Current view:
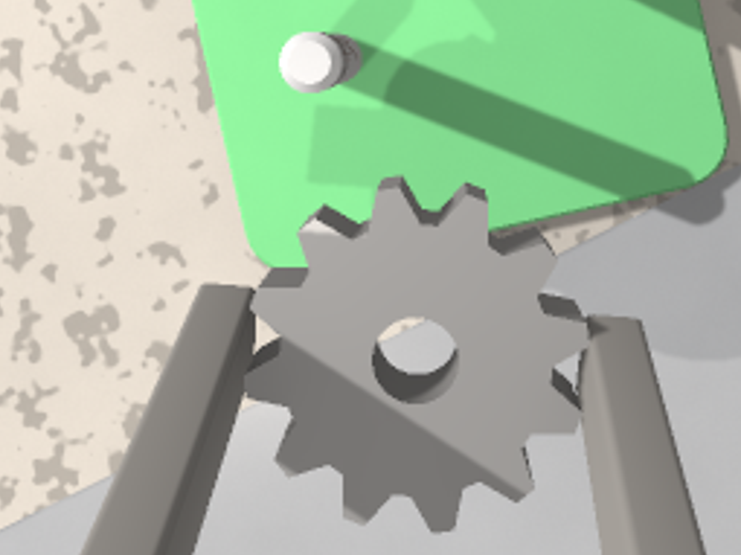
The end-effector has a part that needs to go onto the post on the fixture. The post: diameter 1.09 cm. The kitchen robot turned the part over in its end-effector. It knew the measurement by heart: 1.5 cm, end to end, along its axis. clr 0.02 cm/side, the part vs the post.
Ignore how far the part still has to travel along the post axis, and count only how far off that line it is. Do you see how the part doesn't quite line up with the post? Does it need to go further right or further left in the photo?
It needs to go further left.
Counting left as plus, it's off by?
-20 mm
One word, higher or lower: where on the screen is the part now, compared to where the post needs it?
lower
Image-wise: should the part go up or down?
Up
